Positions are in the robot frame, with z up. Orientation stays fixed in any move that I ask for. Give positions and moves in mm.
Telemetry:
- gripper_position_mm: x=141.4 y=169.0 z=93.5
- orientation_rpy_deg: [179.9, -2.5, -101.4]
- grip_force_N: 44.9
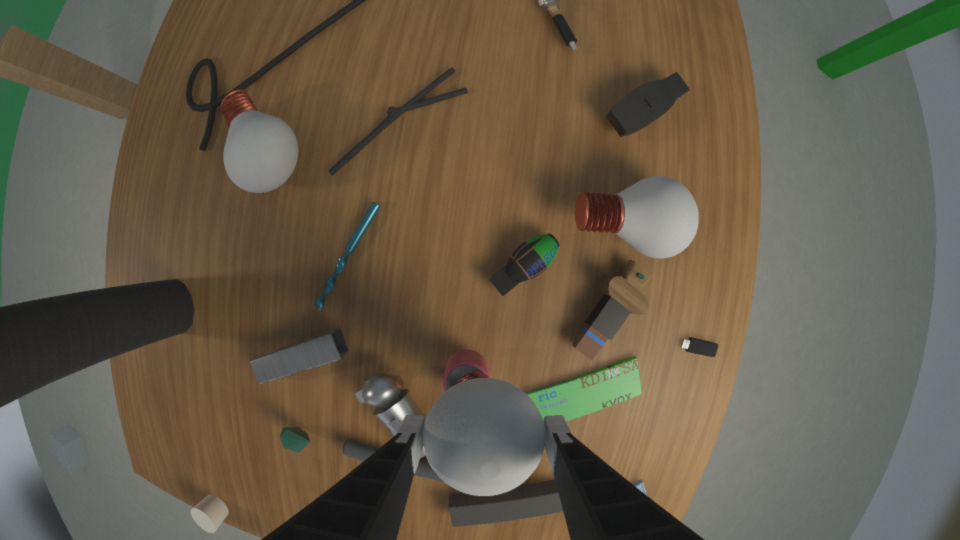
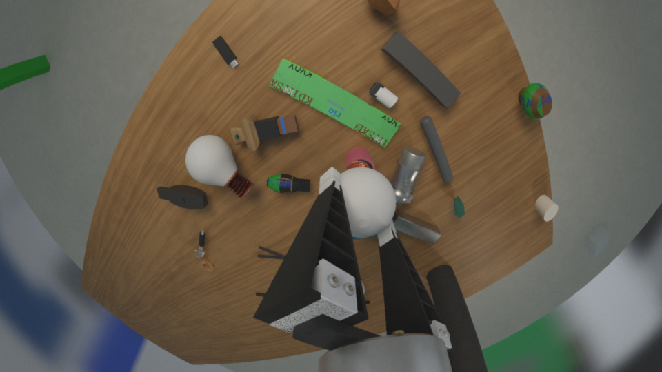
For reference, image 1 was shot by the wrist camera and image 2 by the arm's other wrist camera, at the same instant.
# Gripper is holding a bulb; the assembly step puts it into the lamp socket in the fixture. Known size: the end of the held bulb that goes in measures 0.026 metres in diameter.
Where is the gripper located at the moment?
x=141.4 y=169.0 z=93.5
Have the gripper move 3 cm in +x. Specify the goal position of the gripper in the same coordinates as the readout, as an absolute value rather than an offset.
x=171.4 y=169.0 z=93.5
